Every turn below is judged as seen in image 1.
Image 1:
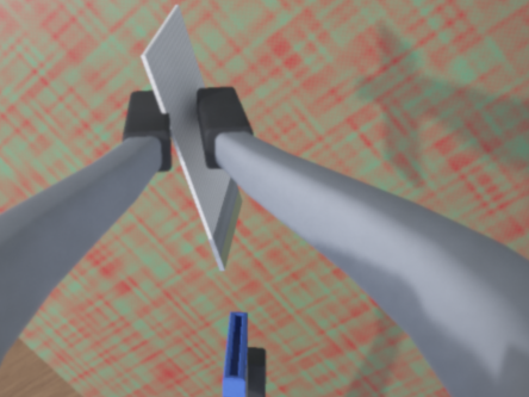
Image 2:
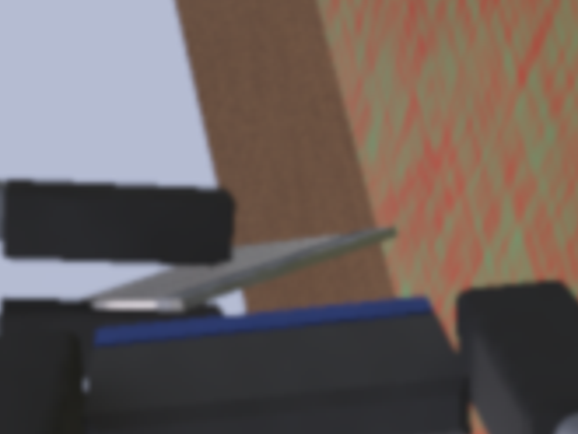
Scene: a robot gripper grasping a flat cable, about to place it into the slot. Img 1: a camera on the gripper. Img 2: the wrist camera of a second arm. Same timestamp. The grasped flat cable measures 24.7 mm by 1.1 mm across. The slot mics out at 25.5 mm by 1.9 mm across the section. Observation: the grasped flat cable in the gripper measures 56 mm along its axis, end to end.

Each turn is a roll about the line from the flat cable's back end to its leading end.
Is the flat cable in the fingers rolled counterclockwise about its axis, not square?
no
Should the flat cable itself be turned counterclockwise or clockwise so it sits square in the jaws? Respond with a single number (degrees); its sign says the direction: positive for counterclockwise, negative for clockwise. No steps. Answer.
+17.5
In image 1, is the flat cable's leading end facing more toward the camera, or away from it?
away
